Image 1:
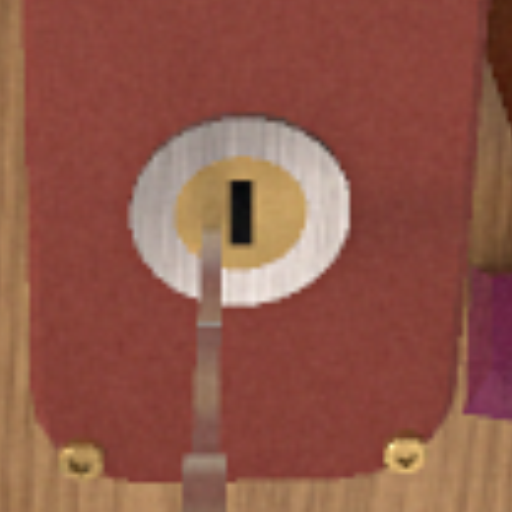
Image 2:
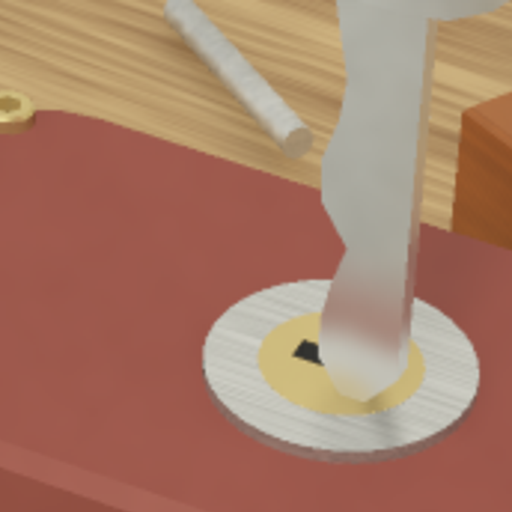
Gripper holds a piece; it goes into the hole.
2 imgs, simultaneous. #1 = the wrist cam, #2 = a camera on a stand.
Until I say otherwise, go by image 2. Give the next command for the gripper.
Move the piece 1 mm left and 4 mm away from the camera. Then push it straight in.

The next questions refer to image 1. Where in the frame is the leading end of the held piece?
(211, 237)

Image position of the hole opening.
(241, 214)

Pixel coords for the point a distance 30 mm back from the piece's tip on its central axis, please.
(204, 488)

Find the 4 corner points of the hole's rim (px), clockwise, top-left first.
(229, 180), (254, 180), (252, 246), (227, 247)

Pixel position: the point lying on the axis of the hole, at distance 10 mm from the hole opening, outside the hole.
(241, 283)

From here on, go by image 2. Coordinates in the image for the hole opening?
(341, 362)

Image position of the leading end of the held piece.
(356, 390)

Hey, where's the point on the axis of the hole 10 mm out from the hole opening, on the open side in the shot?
(348, 254)

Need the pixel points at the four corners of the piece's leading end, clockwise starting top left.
(349, 379), (374, 388), (364, 402), (338, 393)

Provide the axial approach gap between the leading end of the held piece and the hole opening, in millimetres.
0 mm

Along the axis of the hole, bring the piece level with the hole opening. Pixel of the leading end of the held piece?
(356, 392)

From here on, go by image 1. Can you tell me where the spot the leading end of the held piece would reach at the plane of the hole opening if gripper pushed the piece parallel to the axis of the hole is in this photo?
(211, 236)
